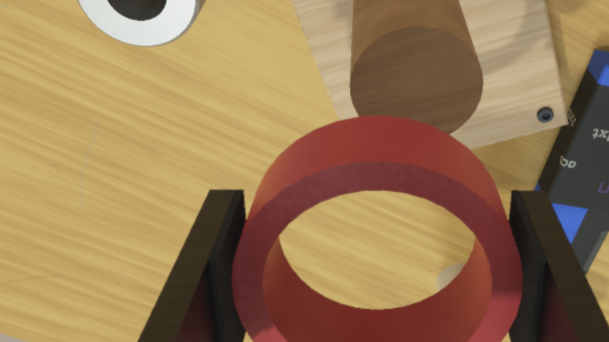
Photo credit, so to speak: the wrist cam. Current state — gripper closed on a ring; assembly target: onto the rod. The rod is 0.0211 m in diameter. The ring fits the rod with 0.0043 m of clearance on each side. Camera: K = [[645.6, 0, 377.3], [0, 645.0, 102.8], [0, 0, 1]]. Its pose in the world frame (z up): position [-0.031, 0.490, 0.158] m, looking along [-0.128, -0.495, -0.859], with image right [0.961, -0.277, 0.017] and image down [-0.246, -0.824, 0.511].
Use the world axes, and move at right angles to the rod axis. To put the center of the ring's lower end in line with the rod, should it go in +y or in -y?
+y
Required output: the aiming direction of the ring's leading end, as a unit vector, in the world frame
[-0.02, -0.14, -0.99]
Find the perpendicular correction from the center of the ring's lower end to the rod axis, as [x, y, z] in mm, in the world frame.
[10.5, 13.4, 0.0]
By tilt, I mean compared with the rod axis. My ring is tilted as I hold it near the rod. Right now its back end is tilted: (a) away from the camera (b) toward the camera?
b
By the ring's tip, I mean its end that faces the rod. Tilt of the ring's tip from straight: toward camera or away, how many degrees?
Away, 8.2°
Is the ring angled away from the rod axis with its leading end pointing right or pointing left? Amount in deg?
right, 0.4°
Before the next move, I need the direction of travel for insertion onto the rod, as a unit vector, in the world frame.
[0.00, 0.00, -1.00]
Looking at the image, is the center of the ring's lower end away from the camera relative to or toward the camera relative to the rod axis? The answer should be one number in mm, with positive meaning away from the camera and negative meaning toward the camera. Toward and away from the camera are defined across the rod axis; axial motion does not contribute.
+15.3
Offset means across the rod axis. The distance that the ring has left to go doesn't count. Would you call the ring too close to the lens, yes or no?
No
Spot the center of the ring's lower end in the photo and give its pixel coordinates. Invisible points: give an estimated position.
[377, 229]
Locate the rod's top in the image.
[416, 87]
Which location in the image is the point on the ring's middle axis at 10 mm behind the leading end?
[377, 271]
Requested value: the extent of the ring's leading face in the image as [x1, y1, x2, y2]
[251, 115, 502, 328]
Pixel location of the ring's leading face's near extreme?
[367, 115]
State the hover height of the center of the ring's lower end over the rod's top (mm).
15.1 mm
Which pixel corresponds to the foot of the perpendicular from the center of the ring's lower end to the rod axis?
[424, 142]
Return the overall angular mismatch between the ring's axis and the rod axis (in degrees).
8.2°
